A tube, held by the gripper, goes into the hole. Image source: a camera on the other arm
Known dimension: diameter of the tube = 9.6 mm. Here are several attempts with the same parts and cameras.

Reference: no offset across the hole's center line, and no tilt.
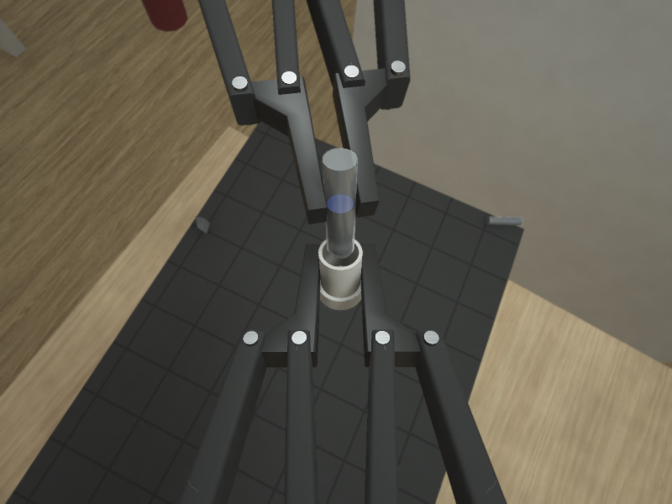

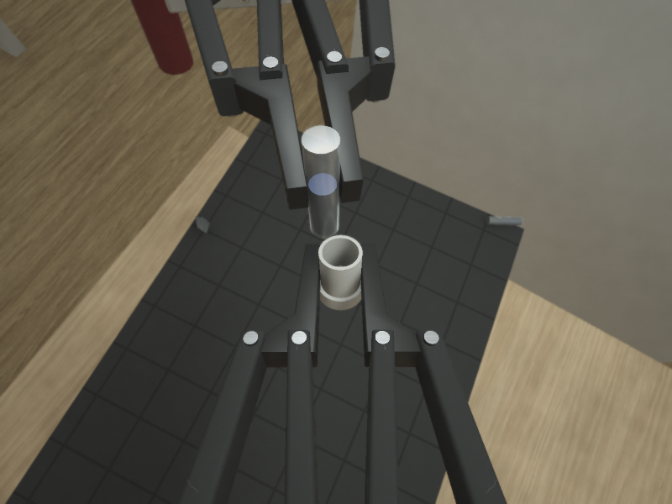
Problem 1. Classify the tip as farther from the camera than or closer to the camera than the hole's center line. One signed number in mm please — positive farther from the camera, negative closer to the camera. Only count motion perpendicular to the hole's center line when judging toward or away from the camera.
1.8

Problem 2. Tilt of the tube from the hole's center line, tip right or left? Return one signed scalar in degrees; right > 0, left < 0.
-1

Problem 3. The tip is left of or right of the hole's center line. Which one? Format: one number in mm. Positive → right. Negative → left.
-5.3

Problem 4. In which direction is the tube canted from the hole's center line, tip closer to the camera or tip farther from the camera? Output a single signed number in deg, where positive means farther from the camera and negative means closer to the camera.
8

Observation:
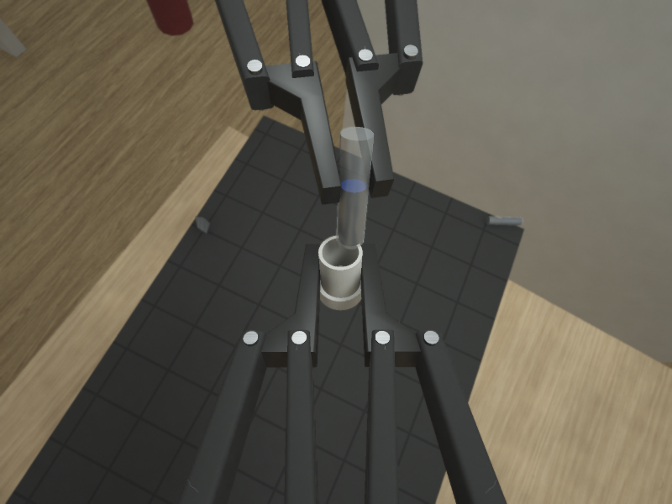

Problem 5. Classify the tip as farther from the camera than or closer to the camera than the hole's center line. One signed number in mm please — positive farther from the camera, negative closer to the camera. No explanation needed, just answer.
1.5

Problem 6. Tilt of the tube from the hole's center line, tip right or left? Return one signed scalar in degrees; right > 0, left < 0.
-2

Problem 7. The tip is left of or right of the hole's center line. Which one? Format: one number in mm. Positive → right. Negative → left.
3.3

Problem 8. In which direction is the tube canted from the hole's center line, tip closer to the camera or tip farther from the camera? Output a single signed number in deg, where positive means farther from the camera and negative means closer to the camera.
-12

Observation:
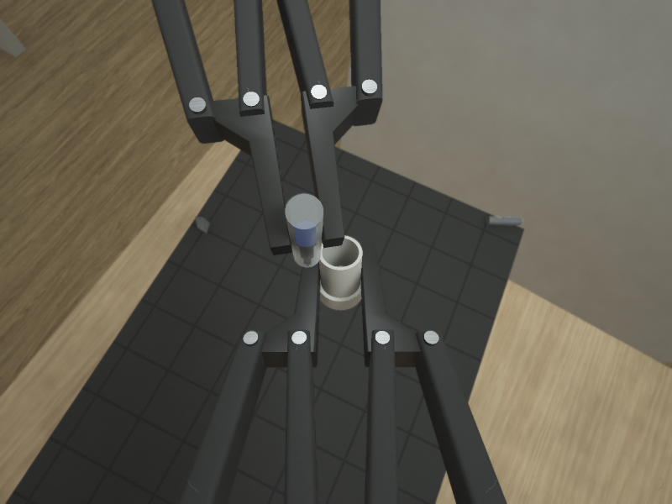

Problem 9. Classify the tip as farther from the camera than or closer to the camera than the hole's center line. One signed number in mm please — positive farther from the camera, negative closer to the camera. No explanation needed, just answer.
-1.9

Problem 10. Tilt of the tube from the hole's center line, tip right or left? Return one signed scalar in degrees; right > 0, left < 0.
-2

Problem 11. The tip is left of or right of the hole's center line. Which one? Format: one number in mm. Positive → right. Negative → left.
-11.8

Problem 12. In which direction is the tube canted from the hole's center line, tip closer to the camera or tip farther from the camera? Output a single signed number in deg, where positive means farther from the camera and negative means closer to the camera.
22

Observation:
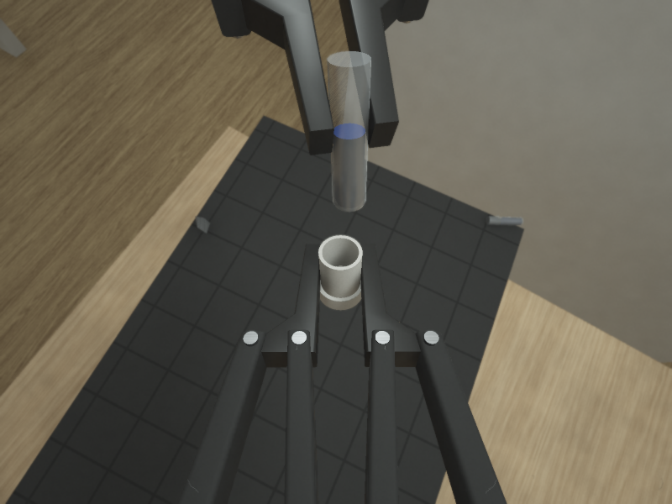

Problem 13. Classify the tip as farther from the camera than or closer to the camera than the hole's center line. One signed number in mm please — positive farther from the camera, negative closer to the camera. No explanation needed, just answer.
-3.7

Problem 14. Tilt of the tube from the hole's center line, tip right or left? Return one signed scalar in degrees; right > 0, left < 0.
1

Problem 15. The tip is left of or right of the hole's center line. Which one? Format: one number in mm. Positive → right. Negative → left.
2.7

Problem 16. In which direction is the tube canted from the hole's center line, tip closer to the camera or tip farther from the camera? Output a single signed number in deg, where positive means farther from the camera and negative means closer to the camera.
-7

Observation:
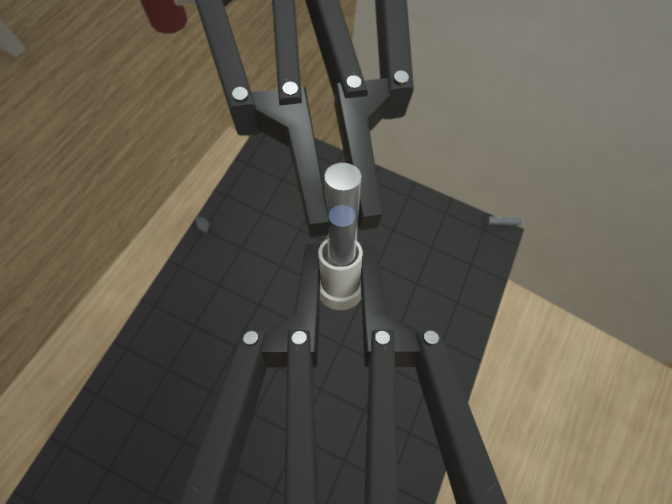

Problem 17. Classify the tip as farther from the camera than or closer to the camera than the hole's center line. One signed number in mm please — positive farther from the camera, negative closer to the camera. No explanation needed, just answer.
-2.5

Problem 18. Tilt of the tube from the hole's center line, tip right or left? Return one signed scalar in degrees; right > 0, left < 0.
-1

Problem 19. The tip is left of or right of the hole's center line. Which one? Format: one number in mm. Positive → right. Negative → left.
0.4

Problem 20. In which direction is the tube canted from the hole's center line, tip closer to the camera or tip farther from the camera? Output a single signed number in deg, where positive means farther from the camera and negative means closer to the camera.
6

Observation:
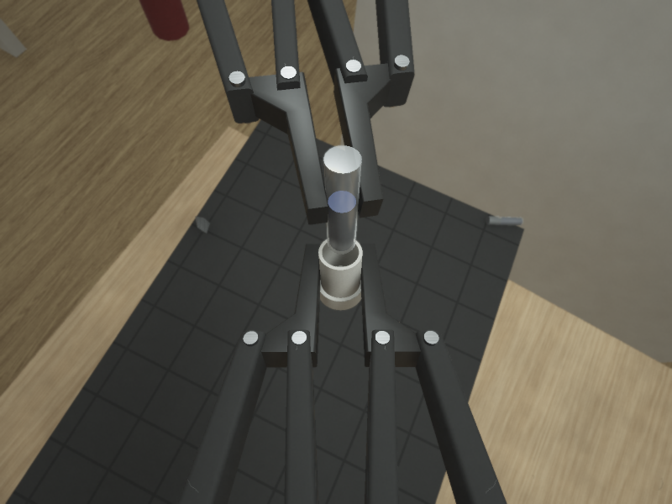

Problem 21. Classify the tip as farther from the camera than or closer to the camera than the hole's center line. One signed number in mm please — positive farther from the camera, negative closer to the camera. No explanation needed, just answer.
-1.5

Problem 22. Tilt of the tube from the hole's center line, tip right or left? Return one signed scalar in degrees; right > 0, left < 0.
-1

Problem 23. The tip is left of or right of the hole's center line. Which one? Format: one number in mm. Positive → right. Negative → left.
0.3

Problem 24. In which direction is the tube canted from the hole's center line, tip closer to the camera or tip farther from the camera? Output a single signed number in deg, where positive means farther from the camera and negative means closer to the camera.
6
